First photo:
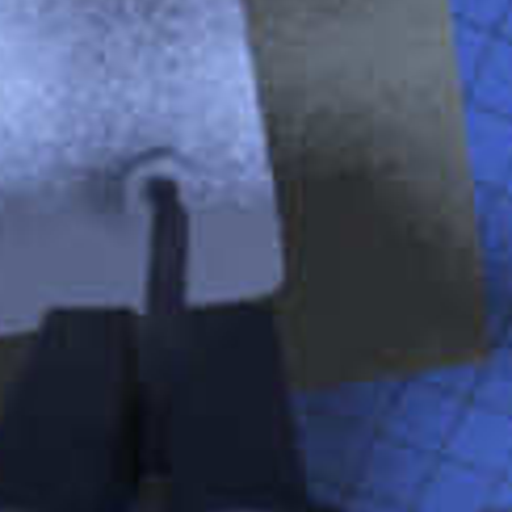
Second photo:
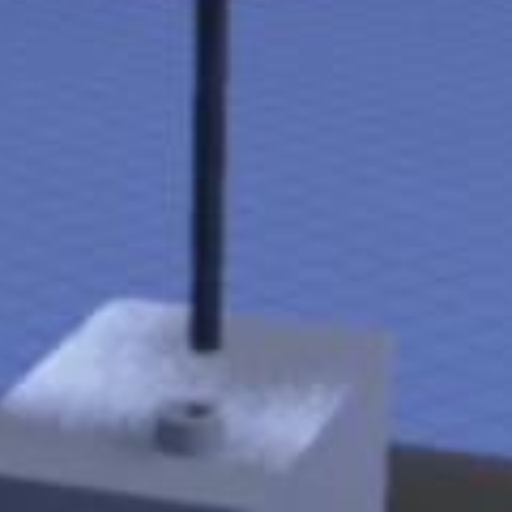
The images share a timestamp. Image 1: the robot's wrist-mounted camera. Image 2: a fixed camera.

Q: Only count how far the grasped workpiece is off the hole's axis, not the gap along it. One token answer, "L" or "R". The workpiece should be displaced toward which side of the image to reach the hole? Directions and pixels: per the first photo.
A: L

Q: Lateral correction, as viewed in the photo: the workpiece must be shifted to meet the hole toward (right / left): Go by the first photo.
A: Left
